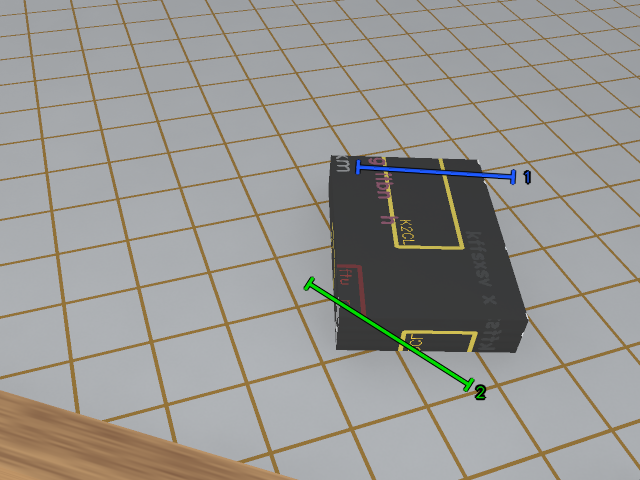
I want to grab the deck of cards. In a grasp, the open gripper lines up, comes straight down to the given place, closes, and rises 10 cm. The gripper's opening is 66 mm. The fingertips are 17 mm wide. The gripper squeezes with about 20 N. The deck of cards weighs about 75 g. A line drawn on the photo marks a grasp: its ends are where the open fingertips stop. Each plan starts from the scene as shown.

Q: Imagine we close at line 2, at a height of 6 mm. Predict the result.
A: It slips out as the fingers close.

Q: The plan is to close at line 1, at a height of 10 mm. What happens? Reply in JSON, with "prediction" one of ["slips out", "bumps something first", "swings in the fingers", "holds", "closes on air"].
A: {"prediction": "bumps something first"}

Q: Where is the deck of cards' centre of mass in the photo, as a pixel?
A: (414, 244)
